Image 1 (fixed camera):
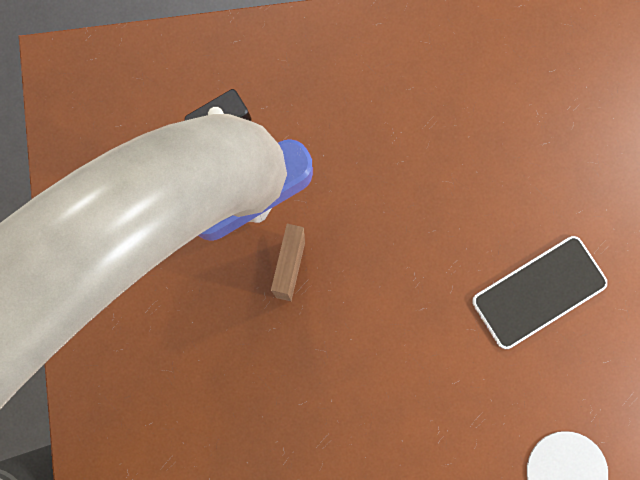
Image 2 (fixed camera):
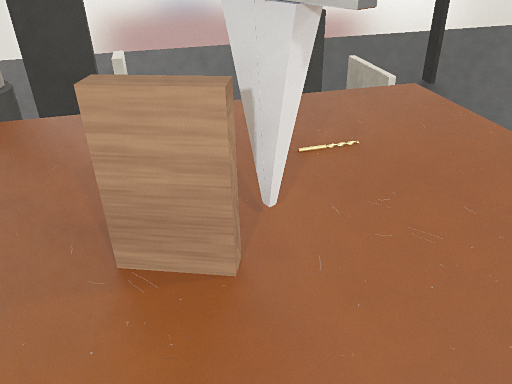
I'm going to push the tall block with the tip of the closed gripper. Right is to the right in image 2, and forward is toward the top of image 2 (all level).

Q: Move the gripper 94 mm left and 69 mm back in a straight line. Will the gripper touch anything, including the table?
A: Yes
